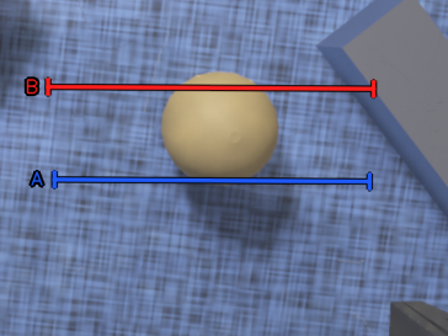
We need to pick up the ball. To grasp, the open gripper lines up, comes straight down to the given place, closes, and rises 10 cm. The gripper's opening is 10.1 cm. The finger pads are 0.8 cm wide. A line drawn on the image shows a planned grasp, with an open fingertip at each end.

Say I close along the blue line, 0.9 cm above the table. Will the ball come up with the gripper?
No
